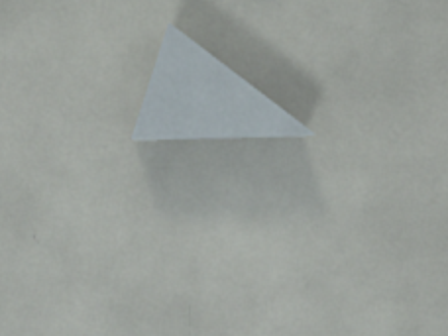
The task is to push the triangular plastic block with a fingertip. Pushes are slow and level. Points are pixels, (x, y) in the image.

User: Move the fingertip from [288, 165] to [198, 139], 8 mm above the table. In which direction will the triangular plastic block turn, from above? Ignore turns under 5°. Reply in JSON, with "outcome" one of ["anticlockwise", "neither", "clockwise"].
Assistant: {"outcome": "neither"}
